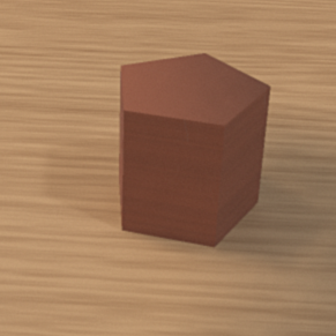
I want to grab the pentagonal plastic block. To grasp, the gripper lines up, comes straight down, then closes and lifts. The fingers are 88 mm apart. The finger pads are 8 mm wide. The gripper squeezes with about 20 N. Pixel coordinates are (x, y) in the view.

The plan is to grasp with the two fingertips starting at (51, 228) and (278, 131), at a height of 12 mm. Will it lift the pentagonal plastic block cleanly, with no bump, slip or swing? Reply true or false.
true
